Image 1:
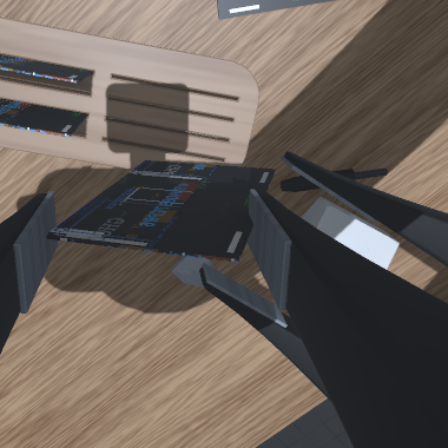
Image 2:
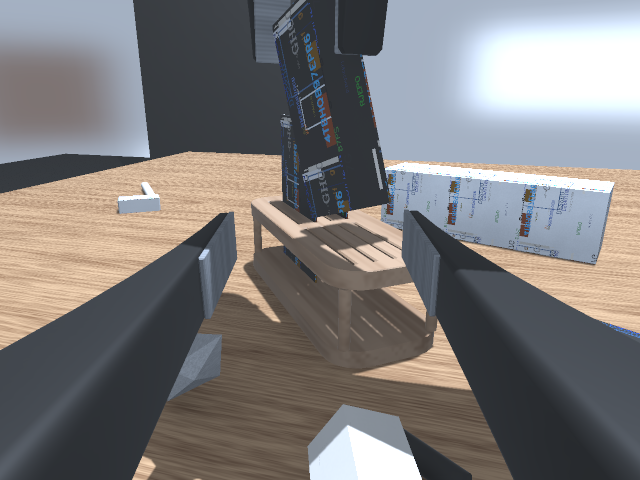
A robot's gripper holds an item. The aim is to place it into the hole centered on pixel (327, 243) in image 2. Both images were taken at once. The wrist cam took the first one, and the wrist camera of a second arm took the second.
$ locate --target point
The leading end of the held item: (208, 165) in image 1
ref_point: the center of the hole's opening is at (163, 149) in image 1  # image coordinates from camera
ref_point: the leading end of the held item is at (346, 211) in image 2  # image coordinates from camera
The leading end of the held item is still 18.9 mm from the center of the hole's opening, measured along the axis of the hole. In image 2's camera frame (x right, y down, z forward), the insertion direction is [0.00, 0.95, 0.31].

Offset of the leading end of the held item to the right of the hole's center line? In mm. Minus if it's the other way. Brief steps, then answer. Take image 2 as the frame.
Leading end at (346, 211), hole at (327, 243)
Gap along the axis ≈ 18.9 mm
Pushed straight in, it lands at (345, 256)
Its miss has a component of 18.5 px to the right
Scale that way ≈ 2.34 px/mm
Offset = 18.5 / 2.34 = 7.9 mm
Answer: 7.9
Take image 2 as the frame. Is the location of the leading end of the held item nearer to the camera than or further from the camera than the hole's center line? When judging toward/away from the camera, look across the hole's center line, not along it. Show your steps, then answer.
Leading end at (346, 211), hole at (327, 243)
Gap along the axis ≈ 18.9 mm
Pushed straight in, it lands at (345, 256)
Its miss has a component of 12.1 px nearer to the camera
Scale that way ≈ 0.76 px/mm
Offset = 12.1 / 0.76 = 15.9 mm
Answer: nearer
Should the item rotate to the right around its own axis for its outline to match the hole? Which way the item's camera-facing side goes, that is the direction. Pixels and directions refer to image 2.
no
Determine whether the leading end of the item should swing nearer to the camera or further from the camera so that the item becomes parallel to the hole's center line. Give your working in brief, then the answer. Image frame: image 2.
If it were straight, the item would be seen about 76° from end-on
It's seen about 90° from end-on
Its back end leans 90 - 76 = 14° further from the camera, so its leading end points nearer to the camera
Answer: further
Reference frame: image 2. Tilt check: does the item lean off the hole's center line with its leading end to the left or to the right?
right
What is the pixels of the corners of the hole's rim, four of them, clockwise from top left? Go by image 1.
(105, 138), (222, 158), (221, 161), (104, 141)
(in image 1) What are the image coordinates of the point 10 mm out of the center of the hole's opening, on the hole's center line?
(164, 154)
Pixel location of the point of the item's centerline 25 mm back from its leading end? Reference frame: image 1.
(192, 182)
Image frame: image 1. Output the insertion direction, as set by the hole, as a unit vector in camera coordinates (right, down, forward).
[-0.01, -0.33, 0.94]
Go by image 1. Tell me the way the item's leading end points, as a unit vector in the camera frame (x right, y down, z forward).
[0.31, -0.35, 0.88]
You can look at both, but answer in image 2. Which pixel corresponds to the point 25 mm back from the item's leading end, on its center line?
(334, 149)
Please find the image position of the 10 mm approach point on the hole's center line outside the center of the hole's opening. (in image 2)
(327, 222)
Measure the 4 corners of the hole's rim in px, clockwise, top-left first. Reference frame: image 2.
(304, 228), (307, 228), (355, 262), (352, 263)
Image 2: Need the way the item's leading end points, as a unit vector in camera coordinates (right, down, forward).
[0.20, 0.98, 0.06]
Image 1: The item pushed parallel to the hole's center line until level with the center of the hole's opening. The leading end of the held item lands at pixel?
(203, 155)
